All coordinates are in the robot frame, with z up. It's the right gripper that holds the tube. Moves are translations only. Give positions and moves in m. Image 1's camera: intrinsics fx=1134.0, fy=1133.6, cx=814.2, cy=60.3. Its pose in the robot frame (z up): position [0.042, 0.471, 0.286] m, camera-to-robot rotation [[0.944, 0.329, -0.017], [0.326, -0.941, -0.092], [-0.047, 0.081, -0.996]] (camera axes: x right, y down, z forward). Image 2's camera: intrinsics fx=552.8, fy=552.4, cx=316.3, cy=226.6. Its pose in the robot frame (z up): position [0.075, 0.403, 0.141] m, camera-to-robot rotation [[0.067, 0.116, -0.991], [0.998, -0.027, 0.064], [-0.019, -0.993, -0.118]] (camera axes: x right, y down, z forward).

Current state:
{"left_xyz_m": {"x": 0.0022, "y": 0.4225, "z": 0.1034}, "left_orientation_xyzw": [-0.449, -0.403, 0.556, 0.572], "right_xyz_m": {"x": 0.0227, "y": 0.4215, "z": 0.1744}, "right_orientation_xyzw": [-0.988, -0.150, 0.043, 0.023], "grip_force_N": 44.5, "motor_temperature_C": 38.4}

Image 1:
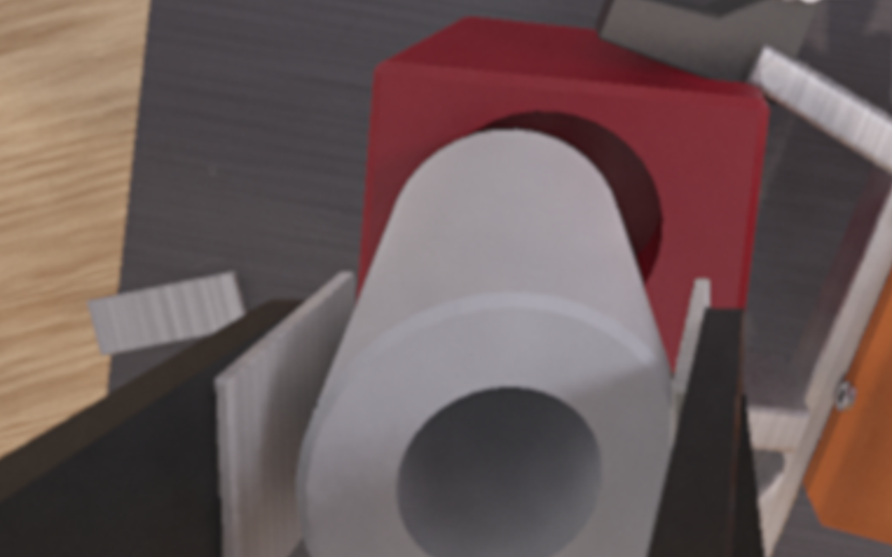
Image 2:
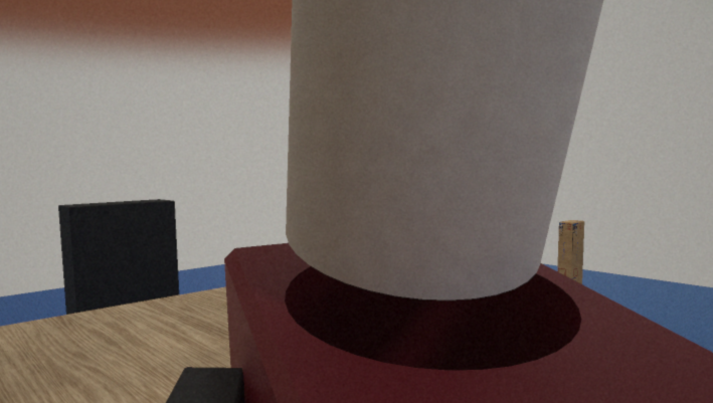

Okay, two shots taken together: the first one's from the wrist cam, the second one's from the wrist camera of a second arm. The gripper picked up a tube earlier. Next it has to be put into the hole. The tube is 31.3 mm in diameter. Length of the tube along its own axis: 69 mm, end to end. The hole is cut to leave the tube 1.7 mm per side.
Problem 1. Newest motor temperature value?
38.4 C
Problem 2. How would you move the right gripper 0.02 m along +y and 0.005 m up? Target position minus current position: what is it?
{"x": 0.0000, "y": 0.0200, "z": 0.0050}
